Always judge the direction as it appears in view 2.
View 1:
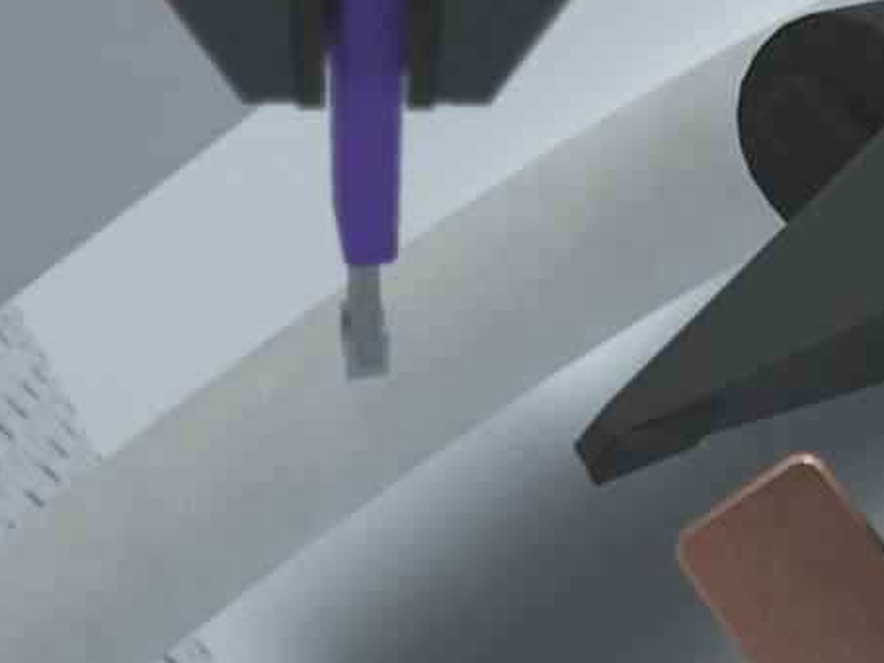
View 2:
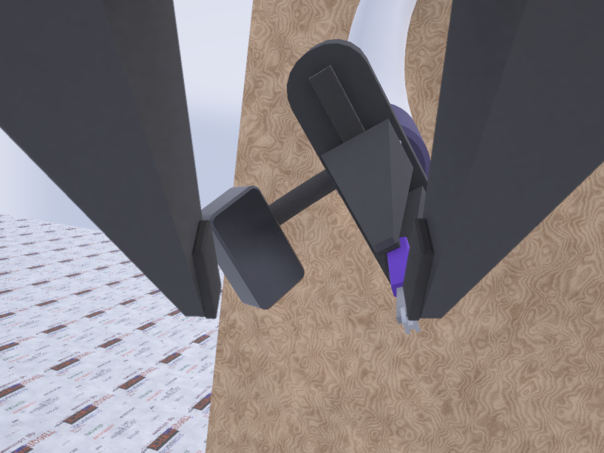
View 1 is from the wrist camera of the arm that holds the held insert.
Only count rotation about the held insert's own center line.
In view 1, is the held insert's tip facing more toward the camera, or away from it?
Away

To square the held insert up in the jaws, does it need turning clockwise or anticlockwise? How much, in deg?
Anticlockwise, 10°

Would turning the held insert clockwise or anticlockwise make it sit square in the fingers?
Anticlockwise
